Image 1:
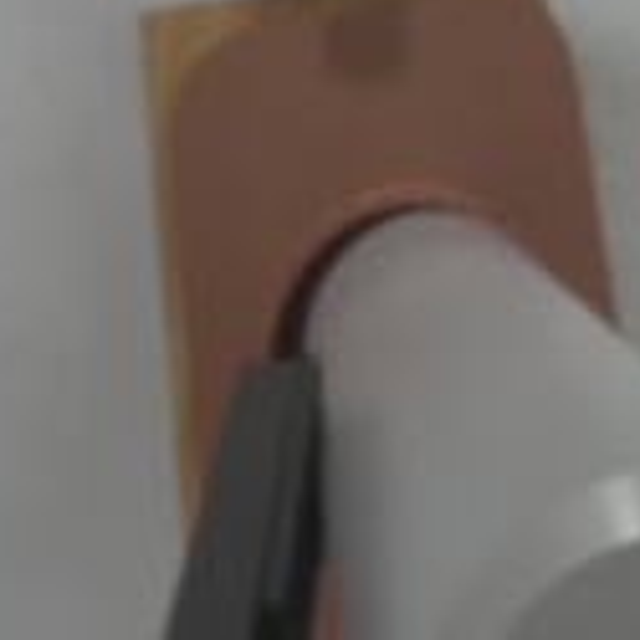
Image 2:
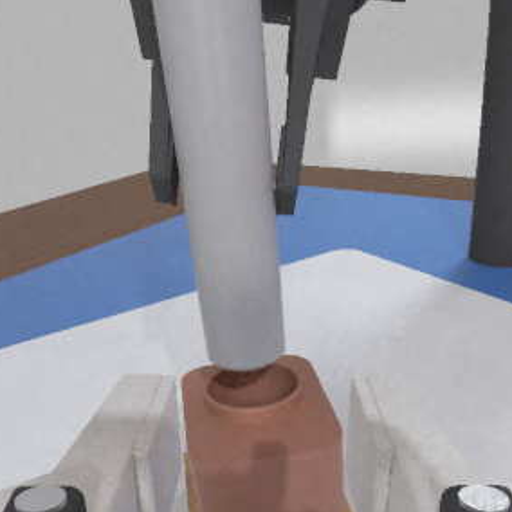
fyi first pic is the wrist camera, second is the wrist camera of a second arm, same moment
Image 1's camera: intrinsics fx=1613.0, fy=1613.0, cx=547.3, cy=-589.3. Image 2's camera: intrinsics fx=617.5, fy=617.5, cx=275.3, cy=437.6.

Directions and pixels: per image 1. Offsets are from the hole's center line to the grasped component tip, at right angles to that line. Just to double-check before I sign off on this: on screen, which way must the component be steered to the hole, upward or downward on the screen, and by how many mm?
Downward, 3.5 mm
